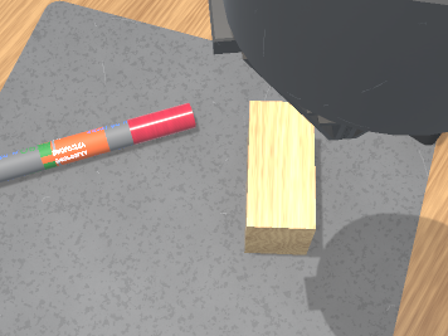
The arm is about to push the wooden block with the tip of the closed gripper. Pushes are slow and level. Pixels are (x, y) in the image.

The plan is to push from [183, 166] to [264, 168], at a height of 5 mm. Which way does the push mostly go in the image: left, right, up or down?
right

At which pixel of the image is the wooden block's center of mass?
[278, 178]

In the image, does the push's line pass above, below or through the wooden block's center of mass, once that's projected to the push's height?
Above it

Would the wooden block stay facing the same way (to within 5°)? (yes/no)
no
